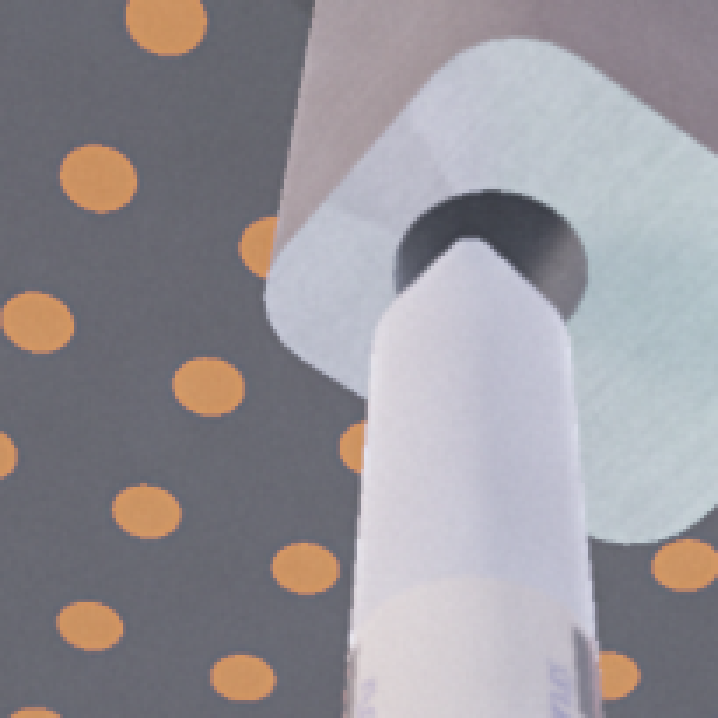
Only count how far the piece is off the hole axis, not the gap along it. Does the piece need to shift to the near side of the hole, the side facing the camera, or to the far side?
far

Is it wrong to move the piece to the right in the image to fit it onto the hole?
No
